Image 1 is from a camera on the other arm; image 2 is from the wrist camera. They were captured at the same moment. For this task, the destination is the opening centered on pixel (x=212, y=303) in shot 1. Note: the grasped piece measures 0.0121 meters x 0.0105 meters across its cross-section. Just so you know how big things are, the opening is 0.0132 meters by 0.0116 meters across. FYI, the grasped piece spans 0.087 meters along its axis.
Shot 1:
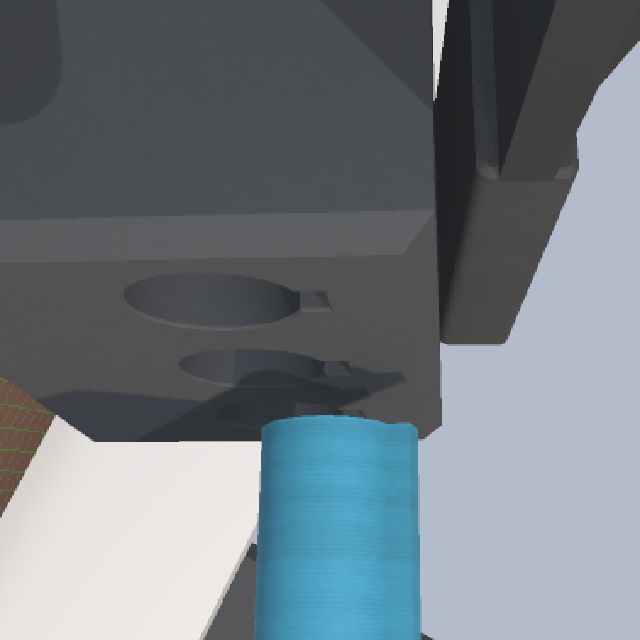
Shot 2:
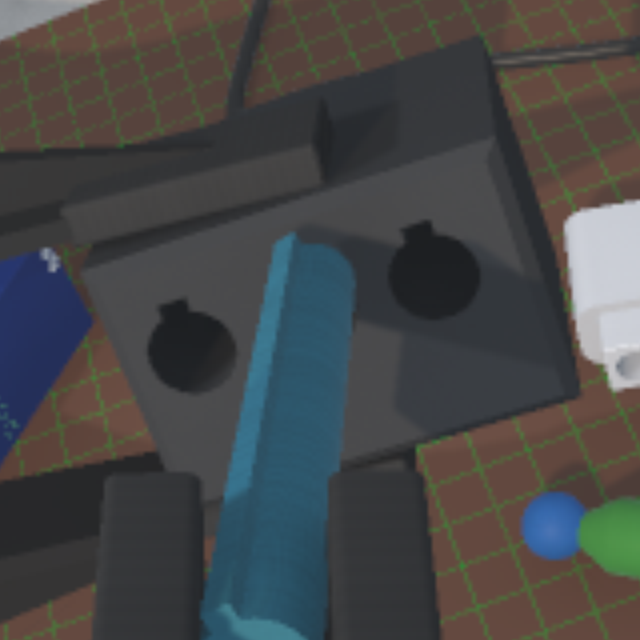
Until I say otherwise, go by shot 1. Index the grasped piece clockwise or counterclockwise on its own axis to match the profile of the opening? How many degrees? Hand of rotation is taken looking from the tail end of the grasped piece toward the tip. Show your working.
Across its tip, its midline runs from (255, 434) to (403, 427)
Matched to the opening, that would run from (252, 431) to (405, 429)
So it's rolled about 10° counterclockwise
Answer: clockwise, 10°
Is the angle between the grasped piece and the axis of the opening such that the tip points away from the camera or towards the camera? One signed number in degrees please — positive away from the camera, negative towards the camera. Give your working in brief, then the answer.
Tip at (328, 430)
10 mm back along its center line: (326, 562)
If it were straight, that would be at (326, 562)
The difference has a component of 0.0 px away from the camera
At about 1.55 px/mm, that's 0.0 / 1.55 = 0.0 mm
Its tail end leans asin(0.0 / 10) = 0° that way
Answer: 0
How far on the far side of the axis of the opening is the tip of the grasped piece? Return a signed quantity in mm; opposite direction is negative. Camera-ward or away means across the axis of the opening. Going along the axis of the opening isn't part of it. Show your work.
Shot 1: tip at (328, 430), opening at (212, 303)
Shot 2: tip at (313, 282), opening at (192, 353)
Let g be the gap along the axis, d the offset away from shot 1's camera, and s the offset to the right in shot 1
s ≈ 8.6 mm
In shot 1 it looks 9.5 mm out along the axis: 0.95 g + 0.31 d - 0.02 s = 9.5
In shot 2 it looks 12.0 mm across the axis (right is positive): 0.89 d - 0.45 s = 12.0
Solving: g = 4.4 mm, d = 17.8 mm
Answer: 17.8
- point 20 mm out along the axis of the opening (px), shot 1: (193, 627)
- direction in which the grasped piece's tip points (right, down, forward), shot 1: [0.01, -0.92, 0.39]
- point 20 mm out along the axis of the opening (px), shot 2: (173, 420)
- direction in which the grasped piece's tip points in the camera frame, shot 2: [0.10, -0.44, 0.89]
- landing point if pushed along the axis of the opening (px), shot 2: (314, 270)
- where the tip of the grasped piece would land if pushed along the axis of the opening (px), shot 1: (329, 376)
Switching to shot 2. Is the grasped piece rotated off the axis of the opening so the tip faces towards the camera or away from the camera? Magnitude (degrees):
0°
